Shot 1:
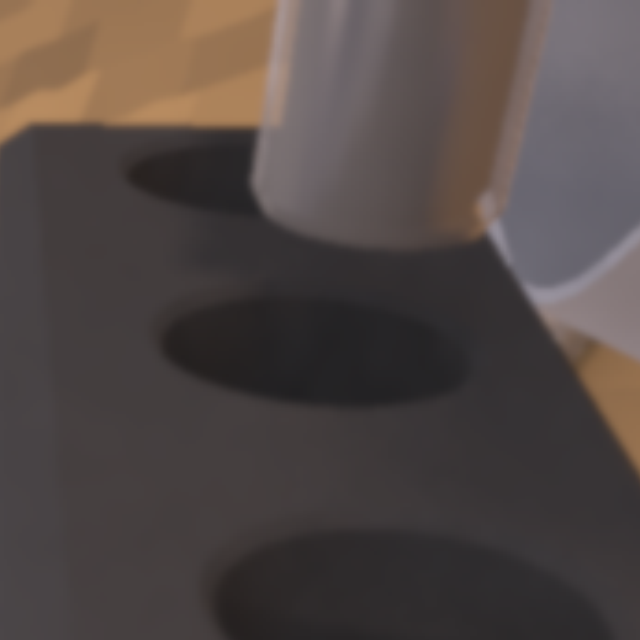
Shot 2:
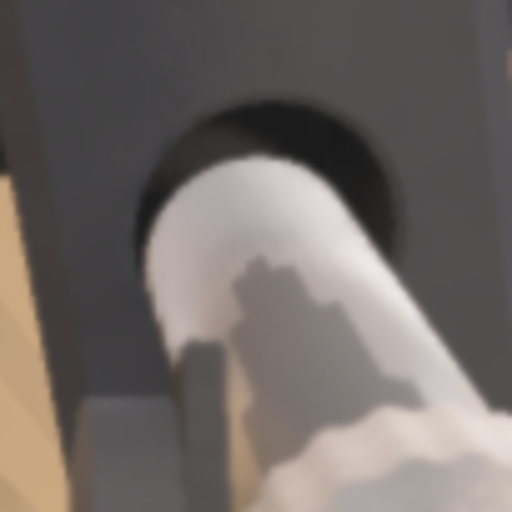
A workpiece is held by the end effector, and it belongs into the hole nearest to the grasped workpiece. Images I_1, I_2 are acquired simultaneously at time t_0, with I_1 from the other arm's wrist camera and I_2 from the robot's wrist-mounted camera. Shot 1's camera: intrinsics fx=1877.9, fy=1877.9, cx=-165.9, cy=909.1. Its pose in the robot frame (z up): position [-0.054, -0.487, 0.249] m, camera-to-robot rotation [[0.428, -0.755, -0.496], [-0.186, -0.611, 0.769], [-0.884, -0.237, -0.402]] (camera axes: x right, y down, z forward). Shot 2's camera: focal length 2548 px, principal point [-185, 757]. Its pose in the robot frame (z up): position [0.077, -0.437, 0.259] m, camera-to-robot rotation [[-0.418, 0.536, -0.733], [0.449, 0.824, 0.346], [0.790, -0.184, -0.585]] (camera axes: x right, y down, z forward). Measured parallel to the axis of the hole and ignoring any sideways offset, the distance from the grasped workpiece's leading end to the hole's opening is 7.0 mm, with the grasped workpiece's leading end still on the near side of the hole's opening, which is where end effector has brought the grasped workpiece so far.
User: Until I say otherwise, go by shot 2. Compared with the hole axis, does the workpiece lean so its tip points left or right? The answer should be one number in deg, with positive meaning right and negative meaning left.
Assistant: 0.5
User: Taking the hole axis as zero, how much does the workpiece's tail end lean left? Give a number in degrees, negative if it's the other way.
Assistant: 0.5
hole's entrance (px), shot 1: [315, 340]
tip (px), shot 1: [374, 210]
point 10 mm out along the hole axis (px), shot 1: [348, 146]
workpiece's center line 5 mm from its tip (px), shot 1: [393, 107]
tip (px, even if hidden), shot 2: [249, 260]
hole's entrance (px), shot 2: [265, 235]
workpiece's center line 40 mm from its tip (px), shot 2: [347, 456]
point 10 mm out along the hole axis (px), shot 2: [286, 272]
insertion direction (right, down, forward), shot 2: [0.04, -0.40, 0.91]
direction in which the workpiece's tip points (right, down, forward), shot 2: [0.04, -0.40, 0.91]
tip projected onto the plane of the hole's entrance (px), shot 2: [236, 235]
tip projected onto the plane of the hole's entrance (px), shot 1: [350, 343]
